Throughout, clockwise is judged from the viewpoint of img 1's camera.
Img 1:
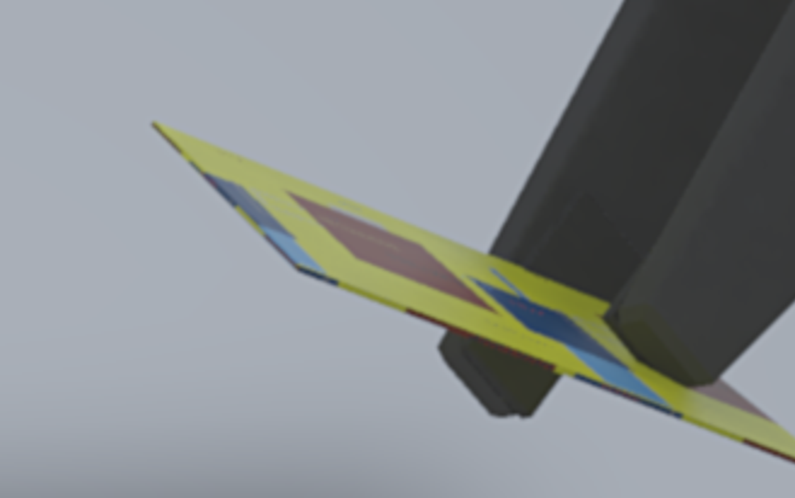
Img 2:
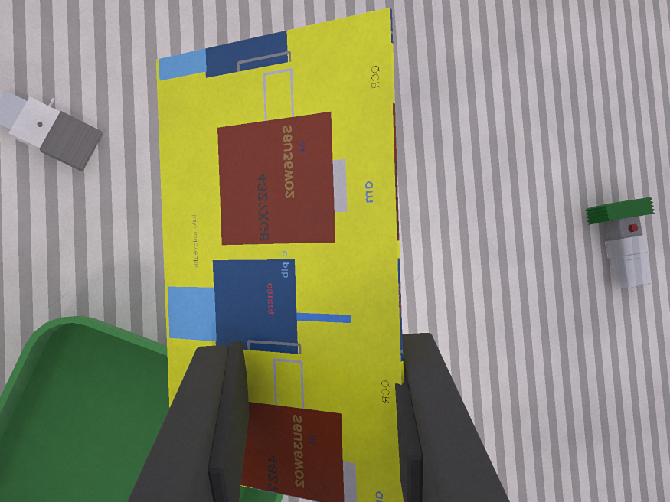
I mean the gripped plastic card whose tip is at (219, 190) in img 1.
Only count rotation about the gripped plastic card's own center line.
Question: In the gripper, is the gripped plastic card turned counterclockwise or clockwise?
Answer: Clockwise
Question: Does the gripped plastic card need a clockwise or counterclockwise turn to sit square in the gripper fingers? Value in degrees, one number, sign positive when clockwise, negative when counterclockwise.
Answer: -32
